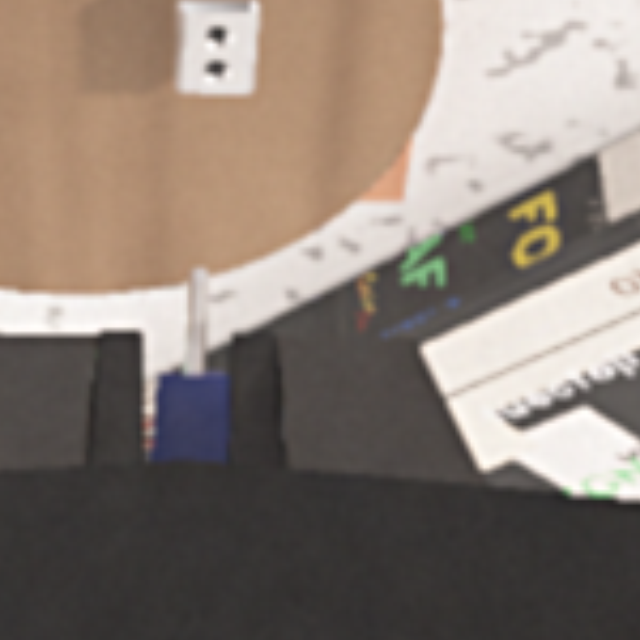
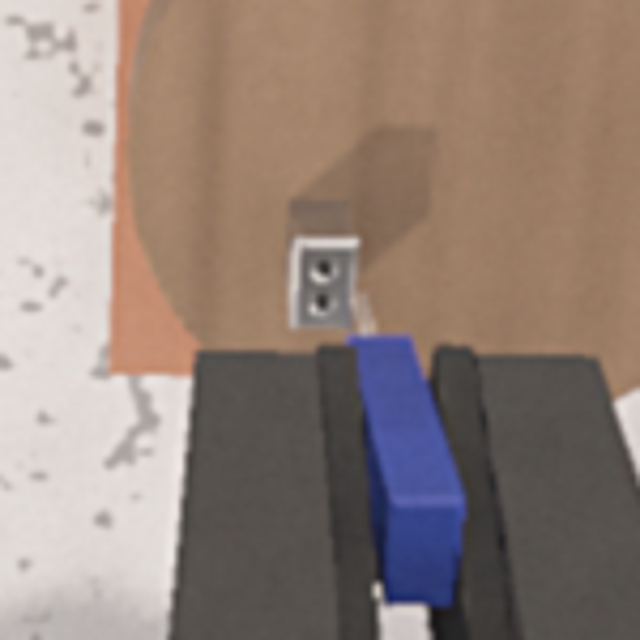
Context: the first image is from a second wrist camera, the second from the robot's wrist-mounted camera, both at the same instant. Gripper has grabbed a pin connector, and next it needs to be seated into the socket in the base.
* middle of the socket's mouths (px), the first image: [216, 53]
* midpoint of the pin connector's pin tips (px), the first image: [198, 289]
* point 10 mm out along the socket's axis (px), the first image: [216, 193]
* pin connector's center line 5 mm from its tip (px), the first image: [194, 370]
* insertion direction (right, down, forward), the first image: [0.01, -0.76, 0.65]
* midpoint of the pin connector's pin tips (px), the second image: [357, 318]
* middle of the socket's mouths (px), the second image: [323, 287]
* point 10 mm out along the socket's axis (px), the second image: [336, 370]
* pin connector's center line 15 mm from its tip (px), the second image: [398, 461]
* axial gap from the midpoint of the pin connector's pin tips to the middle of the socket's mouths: 1.2 cm
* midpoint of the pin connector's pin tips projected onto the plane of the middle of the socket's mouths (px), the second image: [339, 220]
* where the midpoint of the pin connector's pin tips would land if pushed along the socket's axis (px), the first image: [199, 117]
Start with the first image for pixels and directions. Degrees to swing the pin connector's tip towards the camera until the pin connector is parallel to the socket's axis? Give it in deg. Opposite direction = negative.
-2
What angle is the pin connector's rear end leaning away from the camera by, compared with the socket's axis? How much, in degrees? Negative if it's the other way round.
2
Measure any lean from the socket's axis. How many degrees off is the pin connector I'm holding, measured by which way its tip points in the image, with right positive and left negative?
2°
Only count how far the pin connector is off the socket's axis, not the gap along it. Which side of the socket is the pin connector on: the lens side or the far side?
the far side
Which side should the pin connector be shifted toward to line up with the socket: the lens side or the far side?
the lens side
